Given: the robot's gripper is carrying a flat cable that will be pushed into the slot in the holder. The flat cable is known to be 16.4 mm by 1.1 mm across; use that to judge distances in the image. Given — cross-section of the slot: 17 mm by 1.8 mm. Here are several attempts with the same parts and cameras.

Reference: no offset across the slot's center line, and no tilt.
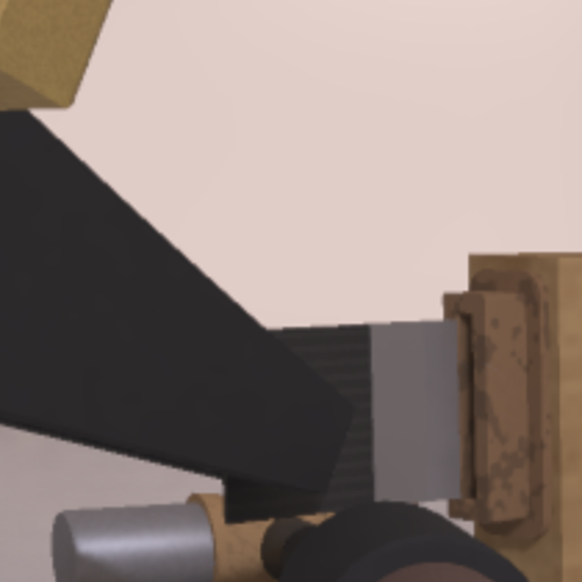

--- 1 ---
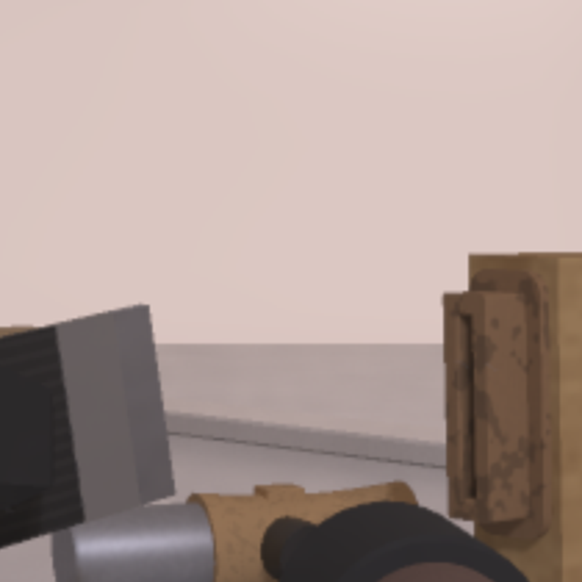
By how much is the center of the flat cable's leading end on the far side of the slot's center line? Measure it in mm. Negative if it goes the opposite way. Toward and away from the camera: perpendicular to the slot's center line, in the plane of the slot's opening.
4.5

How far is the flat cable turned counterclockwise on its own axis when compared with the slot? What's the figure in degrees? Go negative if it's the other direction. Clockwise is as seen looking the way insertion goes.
-1

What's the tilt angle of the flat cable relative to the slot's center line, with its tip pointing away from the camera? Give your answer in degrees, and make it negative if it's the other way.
7

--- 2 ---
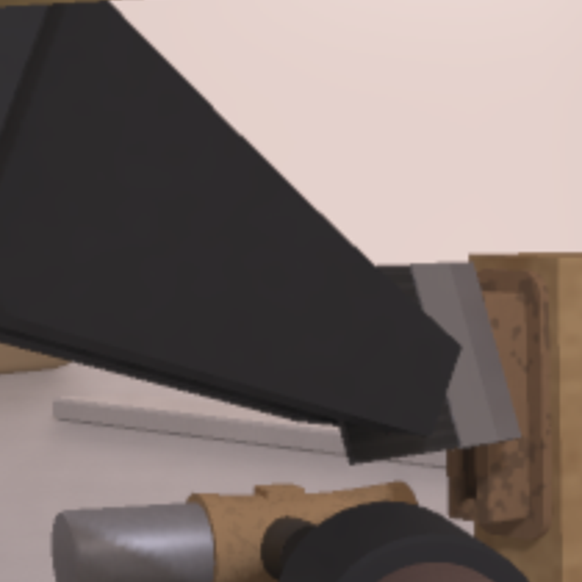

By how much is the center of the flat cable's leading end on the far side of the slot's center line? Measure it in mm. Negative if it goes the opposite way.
-5.6

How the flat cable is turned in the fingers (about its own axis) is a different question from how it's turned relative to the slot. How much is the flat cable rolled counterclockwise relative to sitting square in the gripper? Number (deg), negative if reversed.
17

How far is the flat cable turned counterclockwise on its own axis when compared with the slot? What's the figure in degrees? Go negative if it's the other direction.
17

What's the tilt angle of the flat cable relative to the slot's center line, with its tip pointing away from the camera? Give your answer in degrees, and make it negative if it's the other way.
17

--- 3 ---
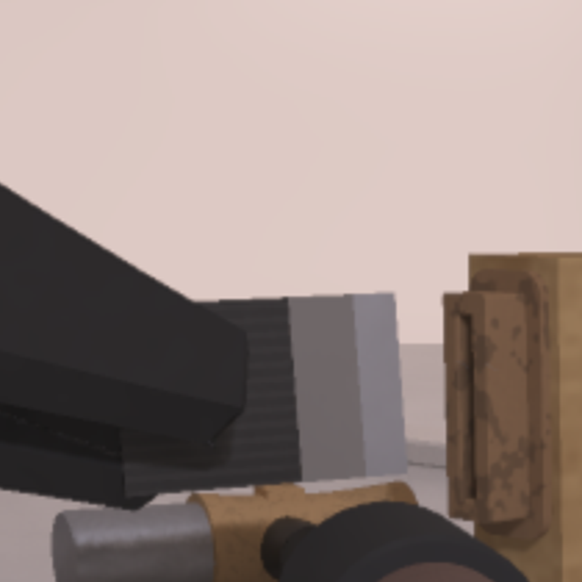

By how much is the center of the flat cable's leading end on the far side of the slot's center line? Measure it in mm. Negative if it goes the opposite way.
1.1

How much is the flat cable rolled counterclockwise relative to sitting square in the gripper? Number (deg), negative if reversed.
-31

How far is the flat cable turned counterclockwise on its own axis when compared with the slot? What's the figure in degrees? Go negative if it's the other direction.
3

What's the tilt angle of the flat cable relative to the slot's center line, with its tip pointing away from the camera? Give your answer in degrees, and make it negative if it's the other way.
-18

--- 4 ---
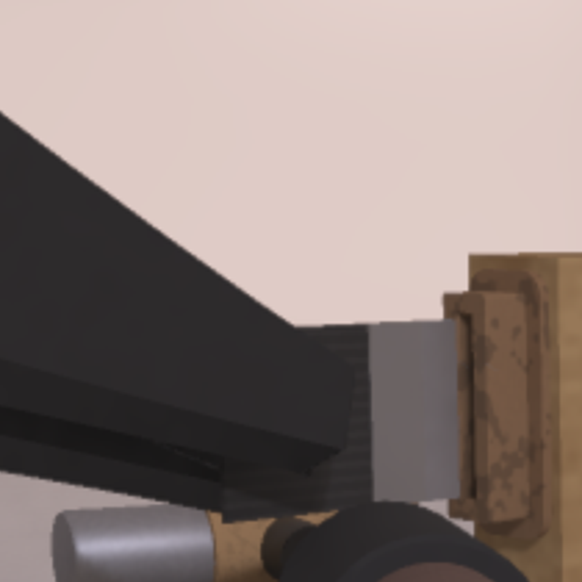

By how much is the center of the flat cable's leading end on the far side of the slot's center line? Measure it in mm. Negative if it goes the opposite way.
0.0

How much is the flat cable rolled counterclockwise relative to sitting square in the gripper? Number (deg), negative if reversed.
-23

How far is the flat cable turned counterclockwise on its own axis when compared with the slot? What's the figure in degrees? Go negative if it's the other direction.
0

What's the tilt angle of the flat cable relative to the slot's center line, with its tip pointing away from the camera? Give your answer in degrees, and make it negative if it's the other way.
0

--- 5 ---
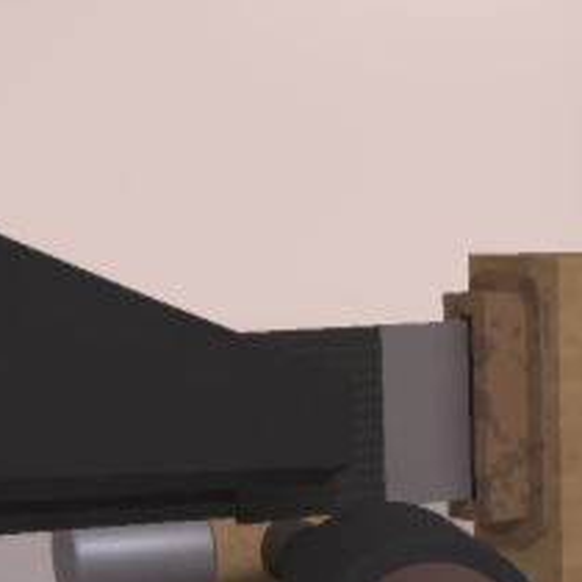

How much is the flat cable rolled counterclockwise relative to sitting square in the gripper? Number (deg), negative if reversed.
-21

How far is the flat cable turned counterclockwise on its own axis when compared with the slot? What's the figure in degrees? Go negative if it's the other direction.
0

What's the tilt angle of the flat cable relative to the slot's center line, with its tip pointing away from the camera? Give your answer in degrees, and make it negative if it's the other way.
0

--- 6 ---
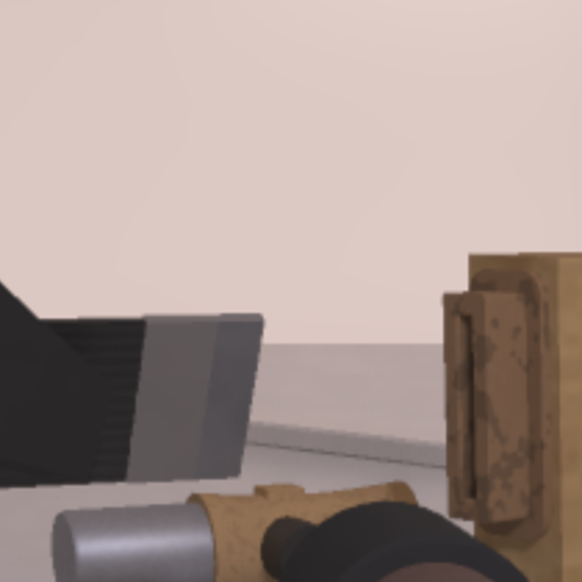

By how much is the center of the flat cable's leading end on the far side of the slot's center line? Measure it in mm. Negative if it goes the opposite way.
1.0

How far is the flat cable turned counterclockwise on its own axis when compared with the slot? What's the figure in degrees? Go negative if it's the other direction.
-30

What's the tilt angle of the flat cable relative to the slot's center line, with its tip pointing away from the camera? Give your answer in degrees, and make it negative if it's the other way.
-18

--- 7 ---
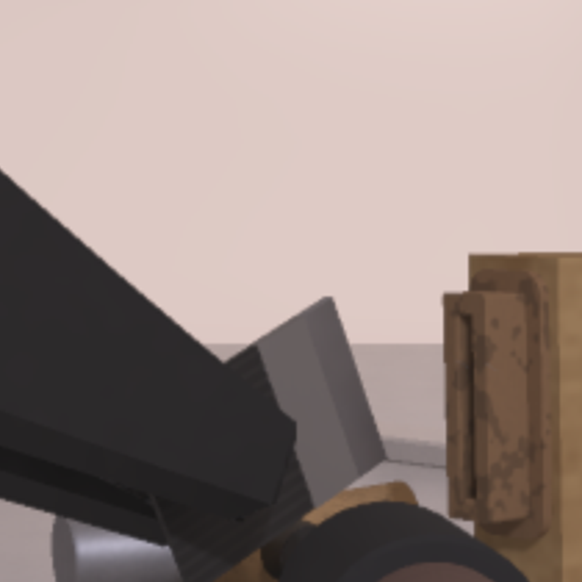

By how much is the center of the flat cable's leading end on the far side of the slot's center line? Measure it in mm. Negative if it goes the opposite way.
6.5

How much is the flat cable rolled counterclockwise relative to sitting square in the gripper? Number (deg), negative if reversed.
-20

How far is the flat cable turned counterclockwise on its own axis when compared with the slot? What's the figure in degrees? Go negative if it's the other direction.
-1

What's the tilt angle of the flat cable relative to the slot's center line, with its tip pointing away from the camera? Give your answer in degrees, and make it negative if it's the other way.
3
